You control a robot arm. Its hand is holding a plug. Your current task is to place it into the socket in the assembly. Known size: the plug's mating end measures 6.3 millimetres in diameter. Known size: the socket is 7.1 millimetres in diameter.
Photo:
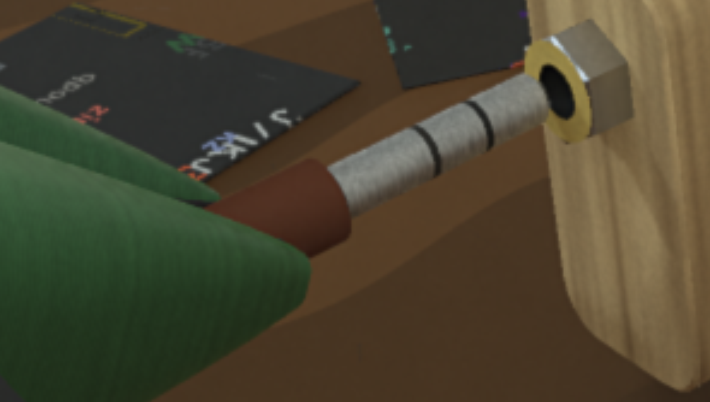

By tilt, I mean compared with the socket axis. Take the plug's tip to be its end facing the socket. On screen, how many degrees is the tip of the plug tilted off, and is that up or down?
2°, up
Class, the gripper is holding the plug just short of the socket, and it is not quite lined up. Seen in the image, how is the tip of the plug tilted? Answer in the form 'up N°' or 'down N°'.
up 2°
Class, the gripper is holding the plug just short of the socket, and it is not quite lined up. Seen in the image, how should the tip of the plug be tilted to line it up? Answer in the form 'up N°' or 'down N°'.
down 2°
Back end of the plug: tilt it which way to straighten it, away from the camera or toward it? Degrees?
Away from the camera, 2°
